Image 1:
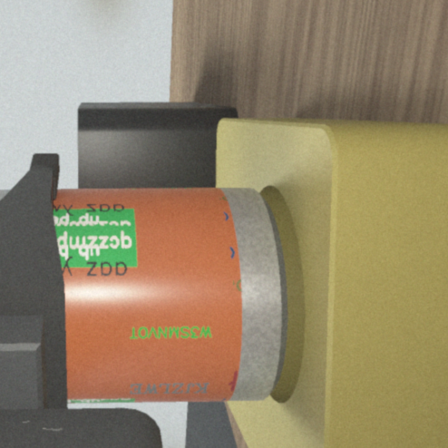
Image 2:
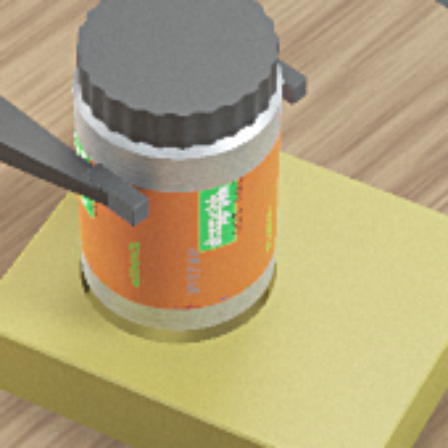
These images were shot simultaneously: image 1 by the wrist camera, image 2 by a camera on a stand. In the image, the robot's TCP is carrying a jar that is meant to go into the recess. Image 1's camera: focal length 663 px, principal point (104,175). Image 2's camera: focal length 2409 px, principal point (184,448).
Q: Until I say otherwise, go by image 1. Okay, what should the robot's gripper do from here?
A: It's lined up and straight, so guide it straight in.
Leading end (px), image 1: (259,291)
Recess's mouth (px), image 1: (270,291)
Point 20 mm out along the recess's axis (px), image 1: (194,292)
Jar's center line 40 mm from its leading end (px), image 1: (107,292)
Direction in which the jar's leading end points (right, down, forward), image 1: [1.00, -0.01, 0.02]
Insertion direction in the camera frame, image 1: [1.00, -0.01, 0.02]
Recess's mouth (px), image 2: (178,267)
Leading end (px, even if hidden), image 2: (178,260)
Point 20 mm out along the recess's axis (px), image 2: (178,220)
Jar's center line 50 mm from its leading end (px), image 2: (178,136)
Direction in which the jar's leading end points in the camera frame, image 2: [0.00, 0.60, 0.80]
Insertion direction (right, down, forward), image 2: [0.00, 0.60, 0.80]
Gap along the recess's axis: 3.0 mm
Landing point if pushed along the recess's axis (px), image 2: (178,267)
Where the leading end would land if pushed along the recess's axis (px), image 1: (270,291)
